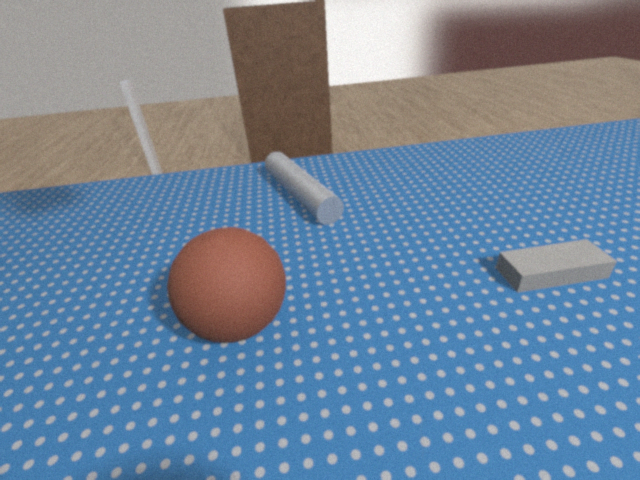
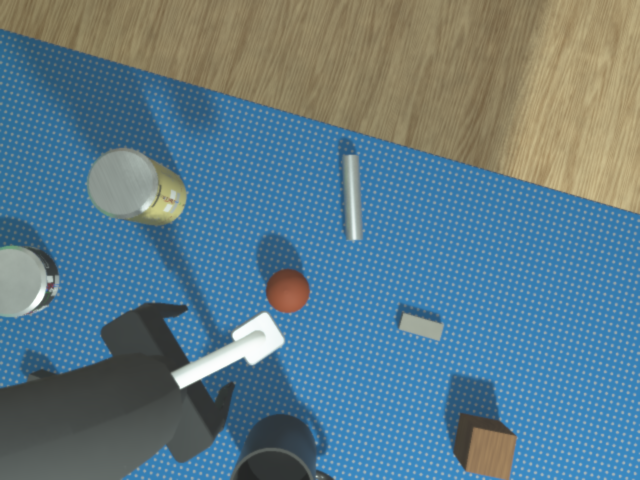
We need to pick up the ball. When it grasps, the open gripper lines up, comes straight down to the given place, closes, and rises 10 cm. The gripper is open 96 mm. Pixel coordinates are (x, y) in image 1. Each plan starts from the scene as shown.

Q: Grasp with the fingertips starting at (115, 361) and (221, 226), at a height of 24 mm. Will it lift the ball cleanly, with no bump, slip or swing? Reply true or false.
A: false

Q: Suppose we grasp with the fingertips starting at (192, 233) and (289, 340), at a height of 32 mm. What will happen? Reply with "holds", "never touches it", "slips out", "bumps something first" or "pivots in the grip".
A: holds

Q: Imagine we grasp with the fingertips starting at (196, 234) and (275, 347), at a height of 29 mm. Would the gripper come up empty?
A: No.

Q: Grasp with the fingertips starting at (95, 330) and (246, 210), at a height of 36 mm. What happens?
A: It slips out as the fingers close.

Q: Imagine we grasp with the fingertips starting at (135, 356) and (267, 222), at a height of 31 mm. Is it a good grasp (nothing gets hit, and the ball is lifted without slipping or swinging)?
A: Yes

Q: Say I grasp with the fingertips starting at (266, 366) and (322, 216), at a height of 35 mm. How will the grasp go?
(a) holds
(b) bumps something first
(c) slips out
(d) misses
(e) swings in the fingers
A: d

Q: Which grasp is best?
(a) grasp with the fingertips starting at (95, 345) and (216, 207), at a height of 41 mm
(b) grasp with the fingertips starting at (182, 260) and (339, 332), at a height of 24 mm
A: (b)

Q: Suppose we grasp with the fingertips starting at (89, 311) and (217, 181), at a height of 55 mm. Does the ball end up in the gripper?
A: No

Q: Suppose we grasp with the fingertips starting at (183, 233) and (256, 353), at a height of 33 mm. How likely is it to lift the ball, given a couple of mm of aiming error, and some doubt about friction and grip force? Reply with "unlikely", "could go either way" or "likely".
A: could go either way
